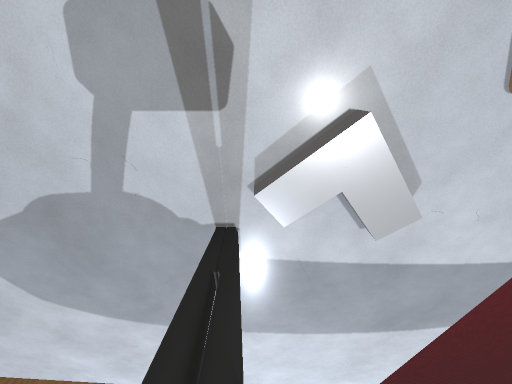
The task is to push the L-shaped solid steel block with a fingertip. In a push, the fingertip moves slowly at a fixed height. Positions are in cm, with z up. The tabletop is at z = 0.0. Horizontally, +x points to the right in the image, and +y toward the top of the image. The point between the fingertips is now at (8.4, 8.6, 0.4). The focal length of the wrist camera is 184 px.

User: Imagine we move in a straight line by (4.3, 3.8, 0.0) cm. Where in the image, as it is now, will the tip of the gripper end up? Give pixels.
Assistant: (293, 187)

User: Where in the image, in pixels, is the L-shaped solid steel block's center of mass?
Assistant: (342, 184)

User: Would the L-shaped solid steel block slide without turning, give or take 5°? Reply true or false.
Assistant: false
